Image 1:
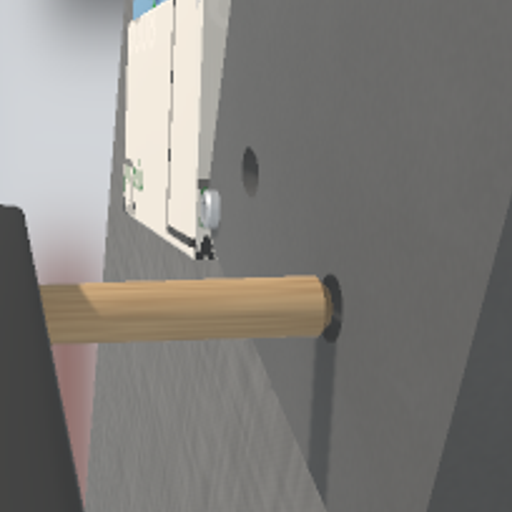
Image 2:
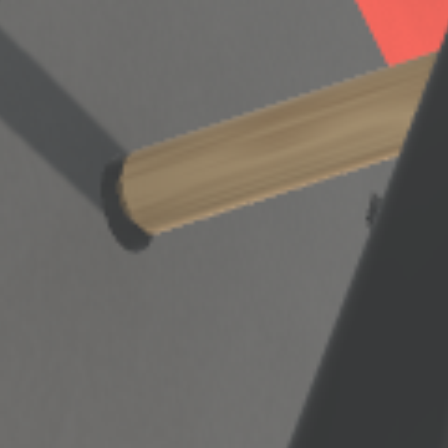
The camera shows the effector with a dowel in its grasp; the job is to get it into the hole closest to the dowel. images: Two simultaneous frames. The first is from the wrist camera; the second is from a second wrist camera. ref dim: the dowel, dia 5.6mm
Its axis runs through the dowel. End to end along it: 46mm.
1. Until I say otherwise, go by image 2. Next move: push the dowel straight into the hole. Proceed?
Yes. It's lined up and straight, so guide it straight in.
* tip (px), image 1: [325, 305]
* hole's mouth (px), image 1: [330, 308]
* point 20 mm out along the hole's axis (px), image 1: [115, 306]
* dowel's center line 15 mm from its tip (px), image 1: [165, 310]
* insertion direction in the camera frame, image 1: [1.00, 0.01, 0.02]
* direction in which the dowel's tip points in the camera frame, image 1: [1.00, -0.03, 0.01]
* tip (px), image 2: [134, 195]
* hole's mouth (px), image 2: [128, 203]
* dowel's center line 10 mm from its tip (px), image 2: [267, 152]
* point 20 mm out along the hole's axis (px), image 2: [408, 123]
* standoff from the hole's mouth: 0 mm
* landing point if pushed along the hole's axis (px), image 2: [130, 196]
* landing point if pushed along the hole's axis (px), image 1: [328, 305]
